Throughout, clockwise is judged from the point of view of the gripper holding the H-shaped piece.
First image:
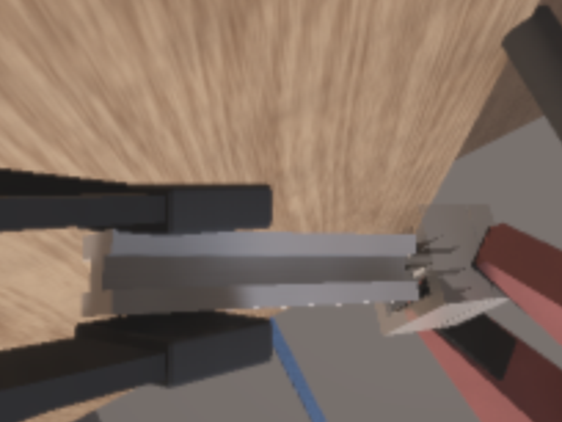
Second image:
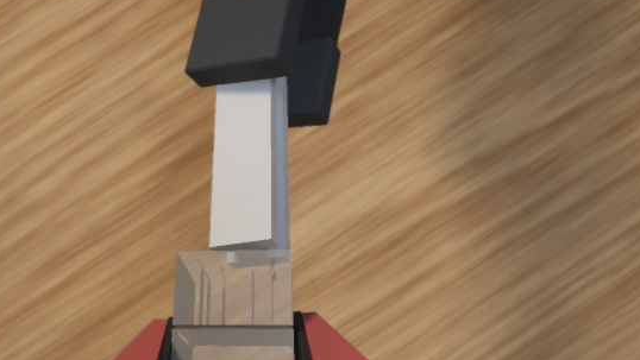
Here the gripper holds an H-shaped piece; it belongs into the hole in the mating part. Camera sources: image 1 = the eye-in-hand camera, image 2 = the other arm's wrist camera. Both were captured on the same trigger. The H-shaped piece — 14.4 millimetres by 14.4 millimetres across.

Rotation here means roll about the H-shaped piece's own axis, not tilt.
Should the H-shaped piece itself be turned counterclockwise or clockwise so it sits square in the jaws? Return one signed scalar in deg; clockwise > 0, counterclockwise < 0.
8.7
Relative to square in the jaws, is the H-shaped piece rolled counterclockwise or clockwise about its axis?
Counterclockwise
